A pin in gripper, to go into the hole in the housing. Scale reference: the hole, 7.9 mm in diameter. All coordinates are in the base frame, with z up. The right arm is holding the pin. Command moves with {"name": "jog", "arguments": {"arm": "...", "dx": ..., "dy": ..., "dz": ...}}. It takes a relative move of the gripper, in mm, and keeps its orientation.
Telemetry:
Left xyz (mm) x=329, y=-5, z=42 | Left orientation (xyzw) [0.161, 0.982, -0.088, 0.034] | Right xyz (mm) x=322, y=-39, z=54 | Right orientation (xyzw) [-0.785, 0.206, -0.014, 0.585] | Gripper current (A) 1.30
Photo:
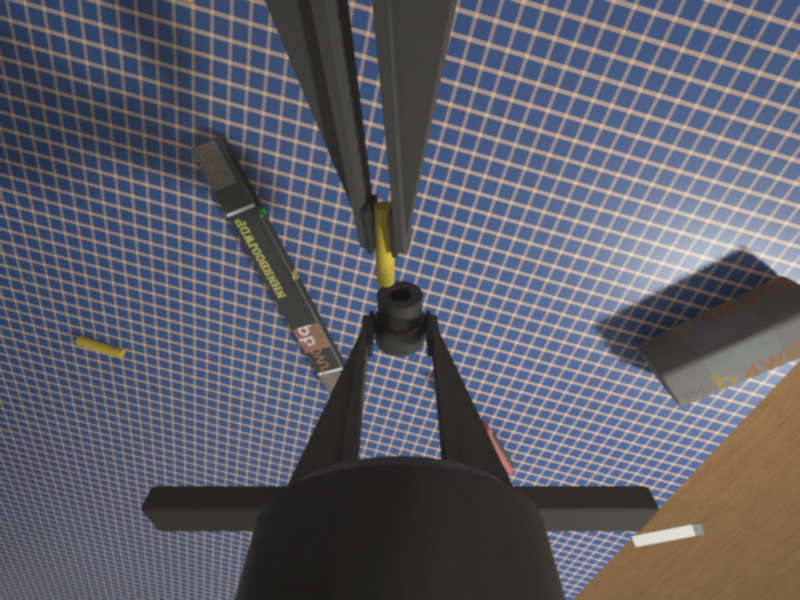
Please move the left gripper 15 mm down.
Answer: {"name": "jog", "arguments": {"arm": "left", "dx": 0, "dy": 0, "dz": -15}}
